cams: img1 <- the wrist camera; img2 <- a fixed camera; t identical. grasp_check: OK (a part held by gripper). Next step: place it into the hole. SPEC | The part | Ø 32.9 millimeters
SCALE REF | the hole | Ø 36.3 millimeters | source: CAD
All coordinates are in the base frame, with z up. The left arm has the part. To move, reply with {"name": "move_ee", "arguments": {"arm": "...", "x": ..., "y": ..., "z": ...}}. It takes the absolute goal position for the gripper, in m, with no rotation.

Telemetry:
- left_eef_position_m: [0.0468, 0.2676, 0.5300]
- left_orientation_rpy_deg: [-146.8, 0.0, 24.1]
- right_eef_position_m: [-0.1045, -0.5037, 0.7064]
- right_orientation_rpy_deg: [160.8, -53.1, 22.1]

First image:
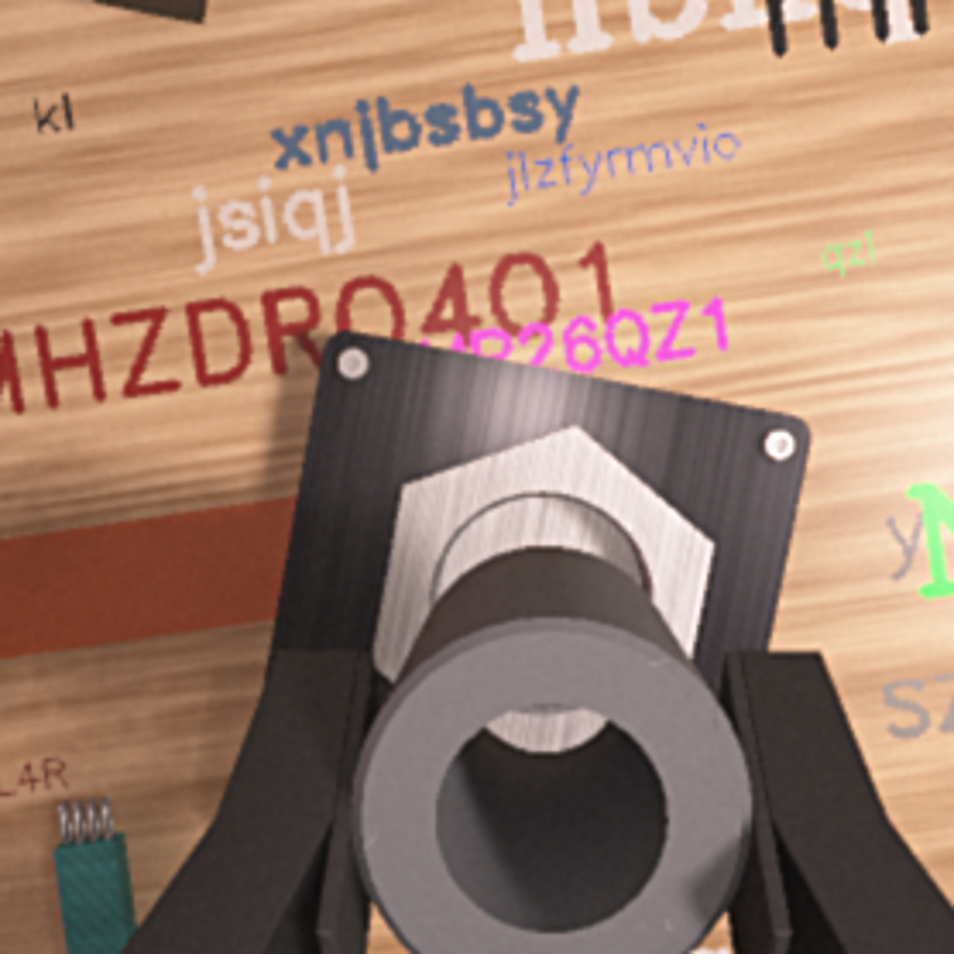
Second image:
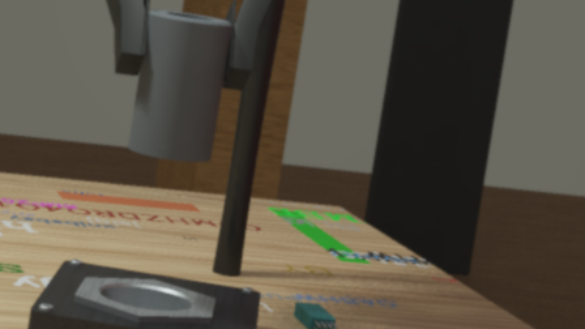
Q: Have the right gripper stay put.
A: {"name": "move_ee", "arguments": {"arm": "right", "x": -0.1045, "y": -0.5037, "z": 0.7064}}
